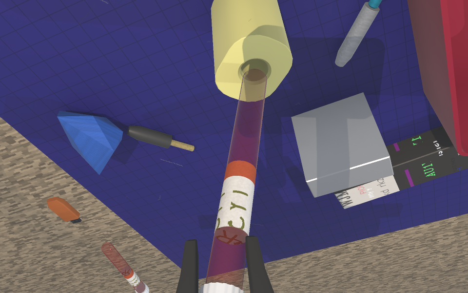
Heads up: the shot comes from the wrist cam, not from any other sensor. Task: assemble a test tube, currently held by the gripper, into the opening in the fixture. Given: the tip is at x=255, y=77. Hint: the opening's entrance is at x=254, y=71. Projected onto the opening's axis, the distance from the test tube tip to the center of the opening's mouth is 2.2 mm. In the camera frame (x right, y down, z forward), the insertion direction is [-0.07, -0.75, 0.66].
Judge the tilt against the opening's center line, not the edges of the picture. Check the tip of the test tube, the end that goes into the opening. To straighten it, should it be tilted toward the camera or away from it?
Toward the camera

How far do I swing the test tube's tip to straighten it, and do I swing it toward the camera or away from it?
3°, toward the camera

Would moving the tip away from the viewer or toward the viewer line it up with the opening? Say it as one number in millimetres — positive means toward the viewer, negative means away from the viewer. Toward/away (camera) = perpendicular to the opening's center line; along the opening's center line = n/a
1.4

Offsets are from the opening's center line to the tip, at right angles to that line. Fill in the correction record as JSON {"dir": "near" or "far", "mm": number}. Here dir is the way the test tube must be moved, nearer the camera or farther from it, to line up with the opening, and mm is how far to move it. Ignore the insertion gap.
{"dir": "near", "mm": 1.4}

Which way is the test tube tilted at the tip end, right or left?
Right

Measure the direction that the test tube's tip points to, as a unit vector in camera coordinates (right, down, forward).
[0.13, -0.73, 0.67]

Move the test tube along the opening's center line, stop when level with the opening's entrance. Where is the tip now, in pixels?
x=254, y=74

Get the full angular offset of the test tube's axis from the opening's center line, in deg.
11
